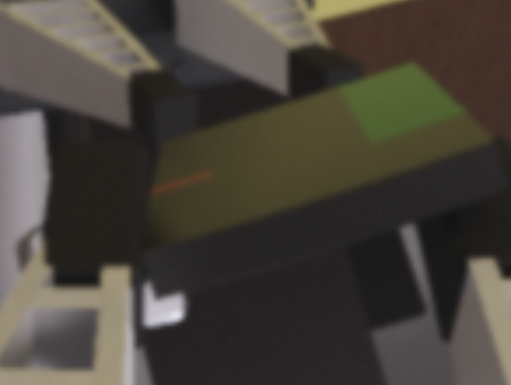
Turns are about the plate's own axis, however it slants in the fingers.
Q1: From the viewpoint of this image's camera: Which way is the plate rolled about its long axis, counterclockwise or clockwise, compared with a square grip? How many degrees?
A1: 18° counterclockwise

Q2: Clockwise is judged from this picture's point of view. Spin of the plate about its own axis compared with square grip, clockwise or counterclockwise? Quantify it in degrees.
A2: 18° counterclockwise

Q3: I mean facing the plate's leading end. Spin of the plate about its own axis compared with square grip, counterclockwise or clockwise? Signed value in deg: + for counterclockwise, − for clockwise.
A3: -18

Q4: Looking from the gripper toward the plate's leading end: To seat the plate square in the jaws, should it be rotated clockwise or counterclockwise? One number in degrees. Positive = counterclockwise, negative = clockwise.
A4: -18
